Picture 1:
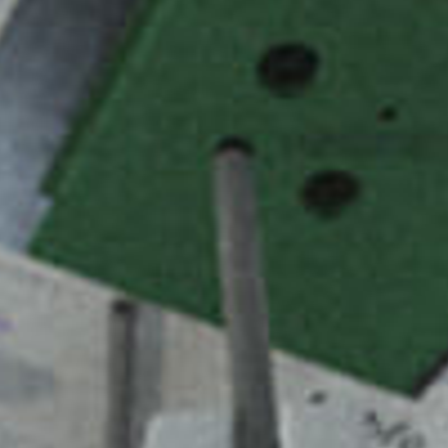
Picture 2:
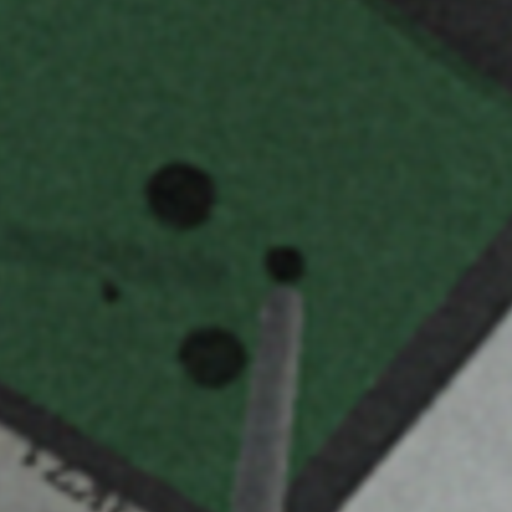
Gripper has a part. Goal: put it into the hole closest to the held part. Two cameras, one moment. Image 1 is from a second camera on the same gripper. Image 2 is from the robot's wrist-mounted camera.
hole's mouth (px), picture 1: (235, 154)
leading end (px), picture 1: (232, 164)
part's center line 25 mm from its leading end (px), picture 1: (241, 267)
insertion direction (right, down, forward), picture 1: [-0.01, -0.60, 0.80]
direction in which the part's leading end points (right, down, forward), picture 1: [-0.07, -0.51, 0.86]
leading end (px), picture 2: (283, 304)
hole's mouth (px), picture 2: (283, 266)
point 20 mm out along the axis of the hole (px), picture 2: (283, 328)
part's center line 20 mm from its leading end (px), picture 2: (272, 387)
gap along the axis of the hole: 6 mm
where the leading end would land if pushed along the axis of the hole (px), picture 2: (283, 286)
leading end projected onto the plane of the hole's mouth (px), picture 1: (232, 138)

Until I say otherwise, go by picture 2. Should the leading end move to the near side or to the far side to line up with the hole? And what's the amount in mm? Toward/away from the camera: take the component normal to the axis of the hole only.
3 mm to the near side

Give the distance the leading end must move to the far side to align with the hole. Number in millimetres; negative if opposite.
-3

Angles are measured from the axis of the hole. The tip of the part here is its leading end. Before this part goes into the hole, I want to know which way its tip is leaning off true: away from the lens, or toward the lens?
Toward the lens

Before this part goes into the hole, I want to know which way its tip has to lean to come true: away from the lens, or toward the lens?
Away from the lens

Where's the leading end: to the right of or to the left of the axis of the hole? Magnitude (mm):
0 mm

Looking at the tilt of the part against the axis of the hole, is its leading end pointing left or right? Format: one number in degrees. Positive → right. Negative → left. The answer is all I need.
3.7

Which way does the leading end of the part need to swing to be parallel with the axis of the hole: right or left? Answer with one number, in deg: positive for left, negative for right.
3.7
